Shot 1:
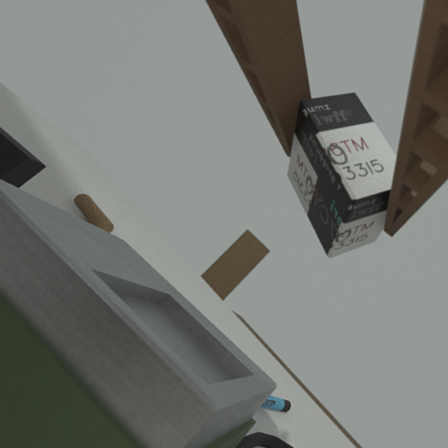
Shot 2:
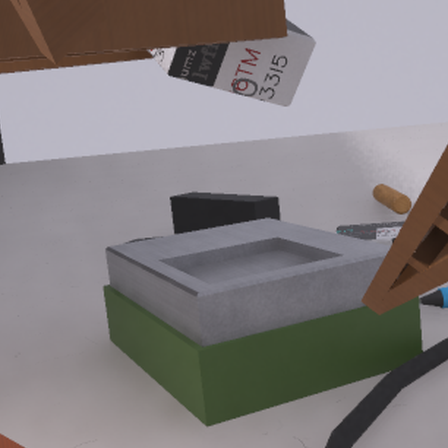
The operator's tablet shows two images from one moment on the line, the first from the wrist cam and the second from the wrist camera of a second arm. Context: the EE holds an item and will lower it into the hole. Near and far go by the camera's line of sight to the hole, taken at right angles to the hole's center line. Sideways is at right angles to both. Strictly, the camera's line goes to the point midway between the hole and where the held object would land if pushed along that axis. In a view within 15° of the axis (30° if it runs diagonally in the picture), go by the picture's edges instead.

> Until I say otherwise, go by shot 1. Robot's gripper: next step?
Tilt the item's upper end 29 degrees to the left and 10 degrees toward the viewer, pivoting on its bottom. Shift the item 0.2 cm to the right and 0.6 cm away from the viewer. Then guide it straight in.
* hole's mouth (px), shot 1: (184, 329)
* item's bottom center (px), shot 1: (313, 185)
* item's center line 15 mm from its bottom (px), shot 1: (353, 174)
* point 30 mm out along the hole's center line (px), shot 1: (257, 252)
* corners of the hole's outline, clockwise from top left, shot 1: (90, 268), (169, 294), (254, 375), (207, 384)
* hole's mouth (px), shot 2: (247, 257)
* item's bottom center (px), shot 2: (207, 69)
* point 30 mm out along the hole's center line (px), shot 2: (237, 159)
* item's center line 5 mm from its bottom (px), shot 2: (213, 52)
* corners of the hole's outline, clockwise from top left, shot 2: (157, 260), (277, 237), (344, 255), (209, 284)
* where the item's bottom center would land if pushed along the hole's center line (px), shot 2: (228, 261)
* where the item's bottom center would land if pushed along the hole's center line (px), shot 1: (174, 328)
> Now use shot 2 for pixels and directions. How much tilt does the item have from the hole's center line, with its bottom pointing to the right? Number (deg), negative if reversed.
-26
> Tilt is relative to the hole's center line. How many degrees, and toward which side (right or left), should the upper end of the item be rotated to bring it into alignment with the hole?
26° to the left
